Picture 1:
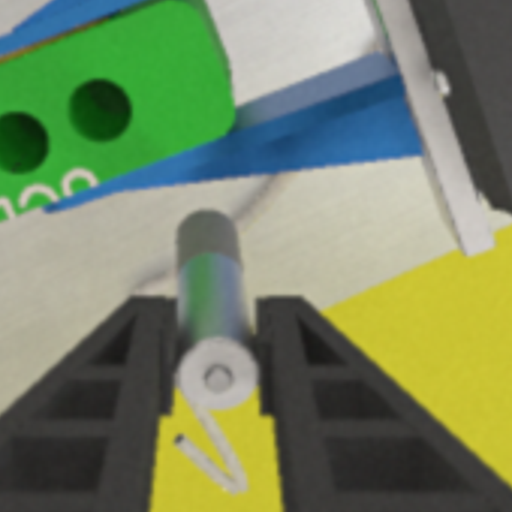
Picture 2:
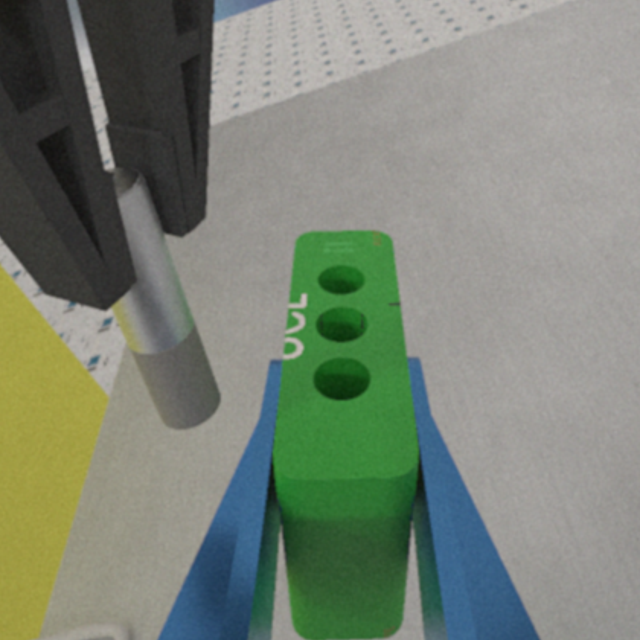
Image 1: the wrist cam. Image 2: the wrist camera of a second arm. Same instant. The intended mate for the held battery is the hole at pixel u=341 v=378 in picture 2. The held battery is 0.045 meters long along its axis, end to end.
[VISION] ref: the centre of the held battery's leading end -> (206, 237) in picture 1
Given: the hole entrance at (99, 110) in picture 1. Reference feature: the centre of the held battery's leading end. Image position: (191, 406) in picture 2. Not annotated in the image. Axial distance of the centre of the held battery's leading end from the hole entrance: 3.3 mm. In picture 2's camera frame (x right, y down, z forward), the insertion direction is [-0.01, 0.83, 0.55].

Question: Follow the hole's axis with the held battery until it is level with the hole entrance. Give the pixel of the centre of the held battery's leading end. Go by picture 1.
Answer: (206, 231)
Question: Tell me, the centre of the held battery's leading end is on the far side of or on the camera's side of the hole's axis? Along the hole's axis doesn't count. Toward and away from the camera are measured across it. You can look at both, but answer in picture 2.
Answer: camera's side
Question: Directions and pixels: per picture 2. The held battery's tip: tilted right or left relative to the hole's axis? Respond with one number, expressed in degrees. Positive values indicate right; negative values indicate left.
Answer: 7.0
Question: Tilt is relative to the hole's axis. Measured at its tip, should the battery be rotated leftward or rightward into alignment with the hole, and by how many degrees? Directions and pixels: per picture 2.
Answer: Leftward, 7.0°
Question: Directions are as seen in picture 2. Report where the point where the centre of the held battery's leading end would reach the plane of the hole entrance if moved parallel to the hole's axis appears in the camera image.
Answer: (193, 419)
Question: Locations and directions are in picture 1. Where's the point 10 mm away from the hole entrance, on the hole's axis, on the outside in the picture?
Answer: (92, 121)
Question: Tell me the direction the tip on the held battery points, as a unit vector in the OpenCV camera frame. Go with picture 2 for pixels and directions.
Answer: [0.11, 0.83, 0.55]
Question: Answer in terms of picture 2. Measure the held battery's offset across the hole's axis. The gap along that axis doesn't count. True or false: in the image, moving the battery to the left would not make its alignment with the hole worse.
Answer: False
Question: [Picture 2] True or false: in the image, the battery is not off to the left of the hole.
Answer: False
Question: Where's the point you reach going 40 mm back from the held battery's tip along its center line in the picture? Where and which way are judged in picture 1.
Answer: (217, 359)
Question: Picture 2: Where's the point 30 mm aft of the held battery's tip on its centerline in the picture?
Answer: (136, 268)
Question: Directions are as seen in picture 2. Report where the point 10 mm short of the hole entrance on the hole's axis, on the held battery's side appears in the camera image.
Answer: (341, 339)
